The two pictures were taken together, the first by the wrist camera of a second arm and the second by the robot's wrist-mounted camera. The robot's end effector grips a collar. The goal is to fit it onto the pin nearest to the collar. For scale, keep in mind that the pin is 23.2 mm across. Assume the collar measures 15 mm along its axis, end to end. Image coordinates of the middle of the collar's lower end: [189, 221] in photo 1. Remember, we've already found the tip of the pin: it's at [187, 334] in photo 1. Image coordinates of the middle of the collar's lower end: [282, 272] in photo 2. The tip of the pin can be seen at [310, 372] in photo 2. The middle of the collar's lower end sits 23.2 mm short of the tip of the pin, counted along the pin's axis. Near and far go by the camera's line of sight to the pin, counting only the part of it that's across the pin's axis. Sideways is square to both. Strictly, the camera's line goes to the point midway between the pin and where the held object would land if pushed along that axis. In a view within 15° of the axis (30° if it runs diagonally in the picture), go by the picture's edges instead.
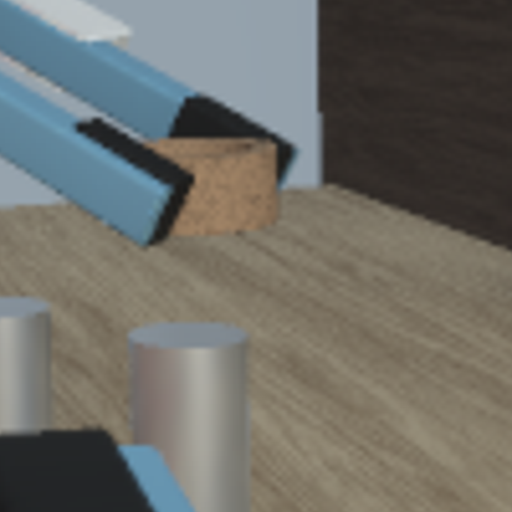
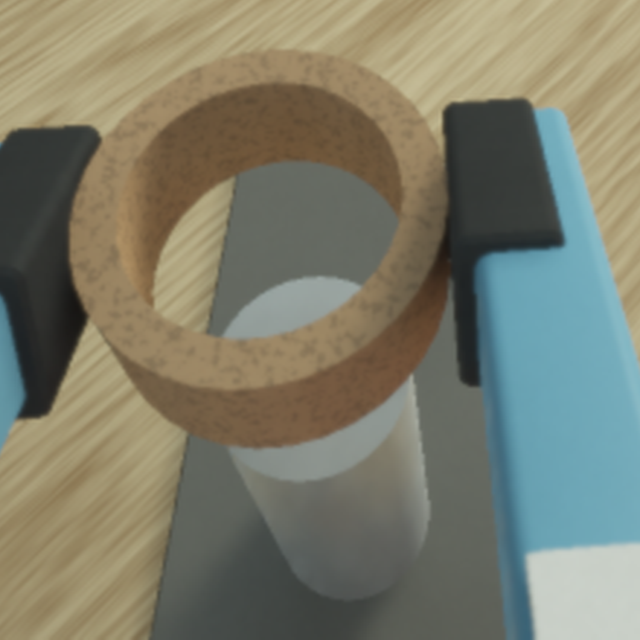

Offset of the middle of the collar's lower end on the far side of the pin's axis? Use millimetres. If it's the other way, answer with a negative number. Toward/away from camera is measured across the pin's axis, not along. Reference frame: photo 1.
-0.5
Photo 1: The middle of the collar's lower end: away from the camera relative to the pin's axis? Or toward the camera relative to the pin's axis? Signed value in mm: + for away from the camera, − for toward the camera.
-0.5
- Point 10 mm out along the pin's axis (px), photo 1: [186, 286]
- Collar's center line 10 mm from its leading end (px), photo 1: [188, 171]
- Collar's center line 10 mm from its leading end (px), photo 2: [268, 223]
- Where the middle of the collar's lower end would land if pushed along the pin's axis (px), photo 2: [310, 363]
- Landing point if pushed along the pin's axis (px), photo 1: [192, 335]
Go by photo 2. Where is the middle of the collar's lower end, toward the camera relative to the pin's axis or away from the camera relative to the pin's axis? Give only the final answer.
Away
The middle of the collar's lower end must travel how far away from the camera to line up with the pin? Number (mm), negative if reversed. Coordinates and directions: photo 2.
-1.0
